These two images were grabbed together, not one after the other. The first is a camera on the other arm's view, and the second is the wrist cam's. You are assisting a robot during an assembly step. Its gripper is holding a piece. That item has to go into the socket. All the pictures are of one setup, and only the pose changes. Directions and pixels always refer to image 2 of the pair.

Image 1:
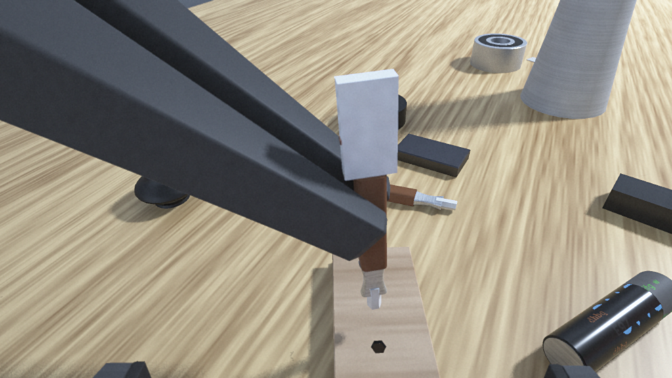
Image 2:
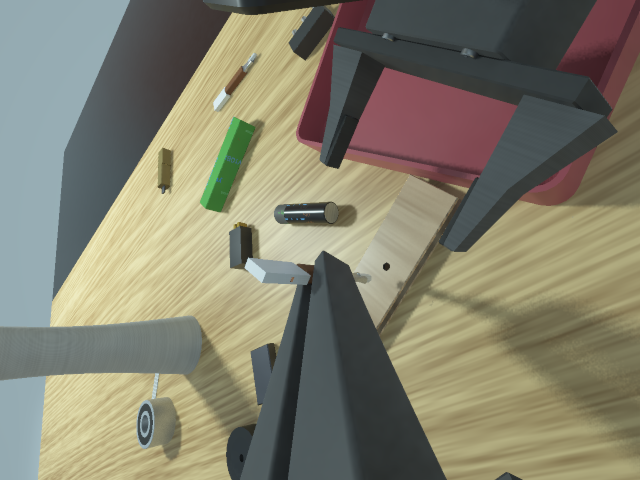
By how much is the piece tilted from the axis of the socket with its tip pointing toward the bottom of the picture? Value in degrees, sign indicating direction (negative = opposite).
-2

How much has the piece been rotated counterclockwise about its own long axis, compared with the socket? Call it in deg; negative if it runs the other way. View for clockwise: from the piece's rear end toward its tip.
7
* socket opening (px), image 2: [386, 266]

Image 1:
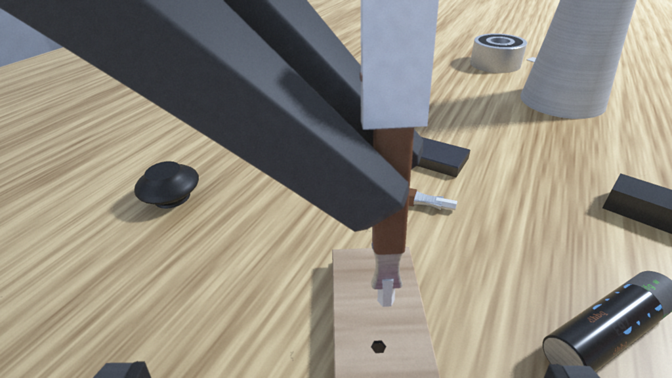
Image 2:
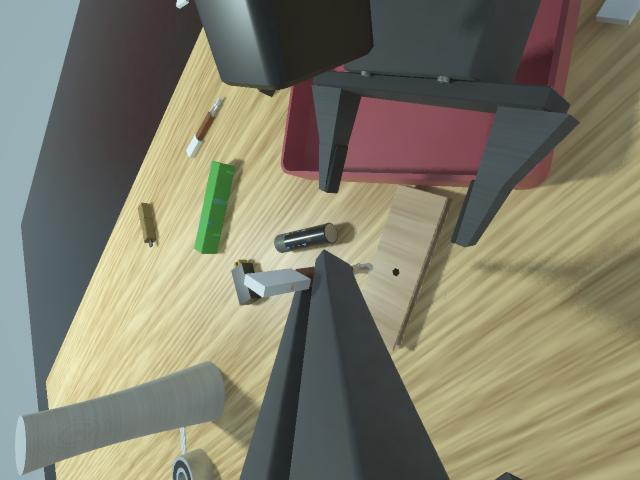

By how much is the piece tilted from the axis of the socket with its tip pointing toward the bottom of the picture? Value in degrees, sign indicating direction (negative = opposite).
-5

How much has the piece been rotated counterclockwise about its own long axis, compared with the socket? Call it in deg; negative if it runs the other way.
1
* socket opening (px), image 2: [395, 272]

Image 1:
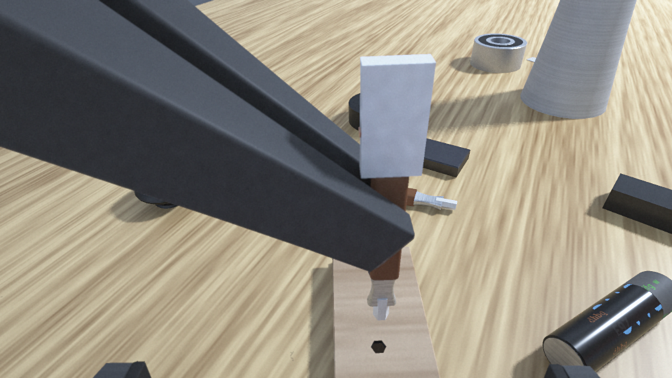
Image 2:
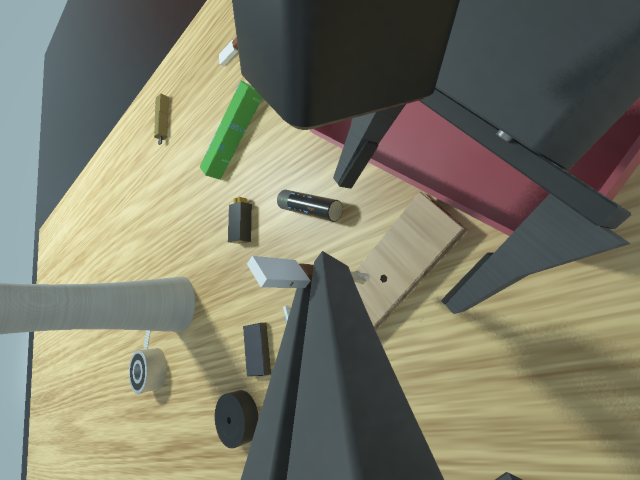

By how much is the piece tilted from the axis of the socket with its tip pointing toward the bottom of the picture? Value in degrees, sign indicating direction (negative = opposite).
0

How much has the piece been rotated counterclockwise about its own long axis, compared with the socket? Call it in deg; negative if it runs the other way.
0
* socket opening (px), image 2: [383, 278]

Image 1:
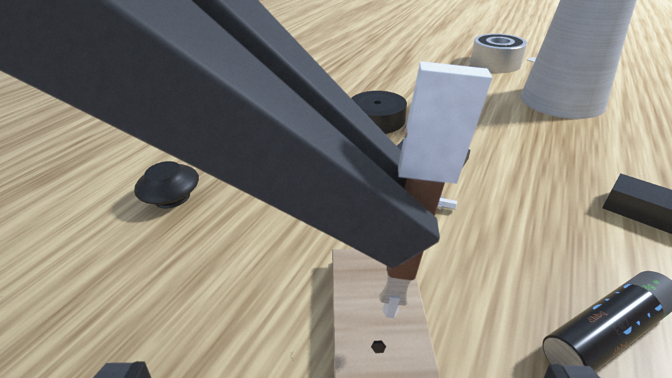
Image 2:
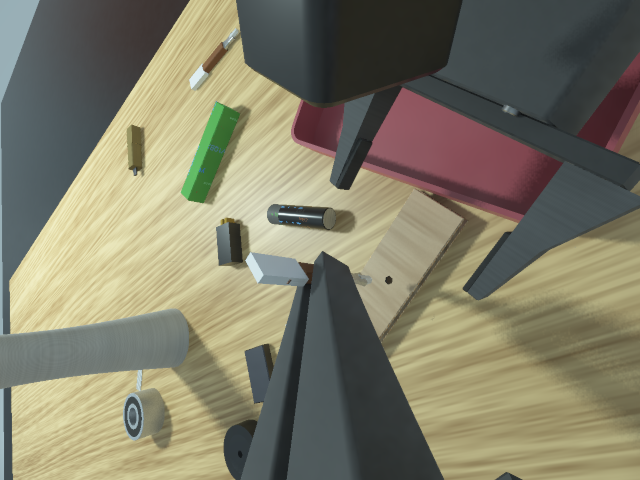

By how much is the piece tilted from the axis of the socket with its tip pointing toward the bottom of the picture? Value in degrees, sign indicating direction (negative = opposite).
4

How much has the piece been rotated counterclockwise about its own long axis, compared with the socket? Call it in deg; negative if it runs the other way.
-7
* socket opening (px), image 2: [388, 280]

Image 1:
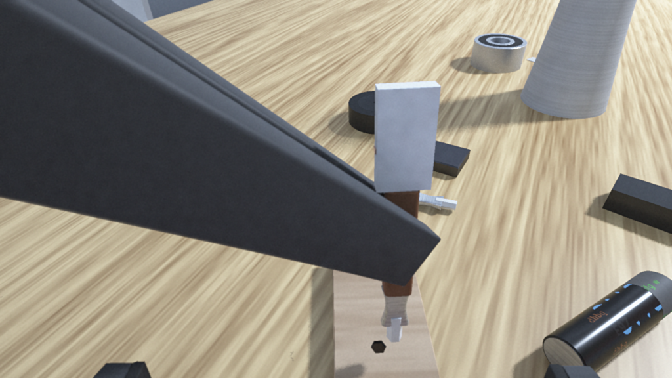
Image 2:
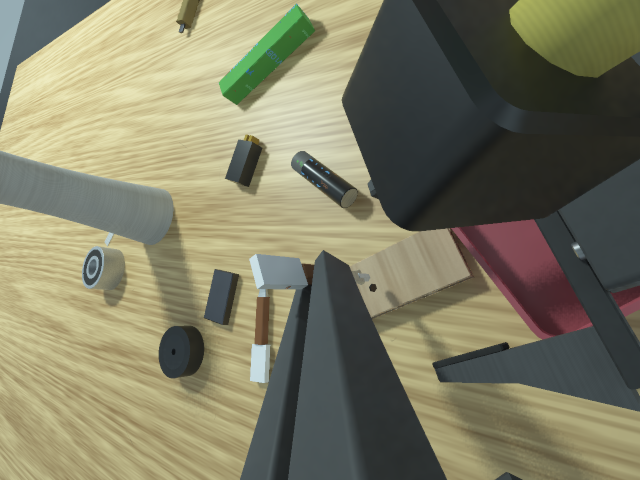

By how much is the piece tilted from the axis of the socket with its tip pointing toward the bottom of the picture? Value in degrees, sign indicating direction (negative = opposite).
-5

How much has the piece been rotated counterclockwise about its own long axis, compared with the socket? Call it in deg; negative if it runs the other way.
2
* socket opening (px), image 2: [372, 287]

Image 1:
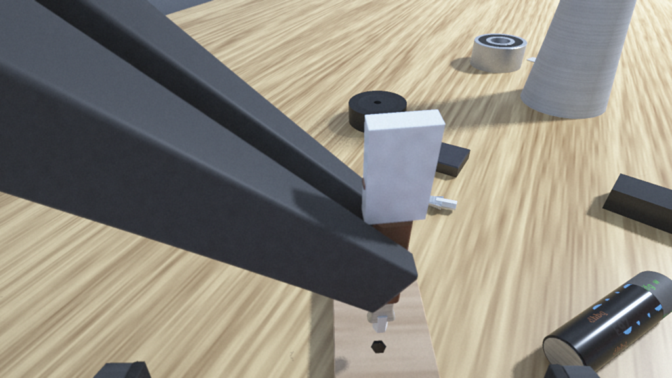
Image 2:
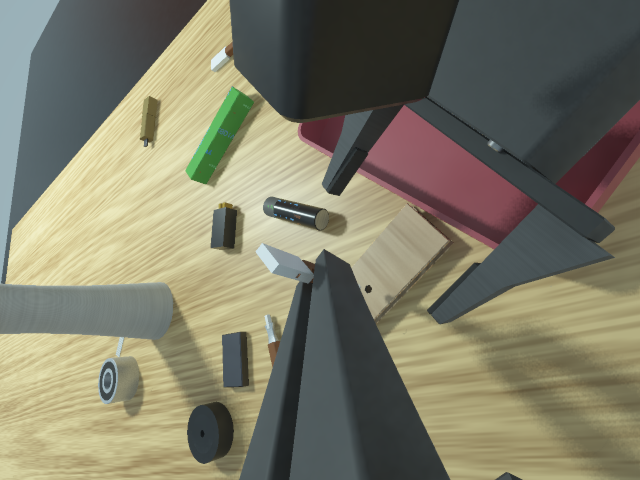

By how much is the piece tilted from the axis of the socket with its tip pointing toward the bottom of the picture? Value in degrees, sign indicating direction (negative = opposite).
6

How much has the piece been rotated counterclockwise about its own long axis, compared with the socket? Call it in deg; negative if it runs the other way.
4
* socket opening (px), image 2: [368, 289]
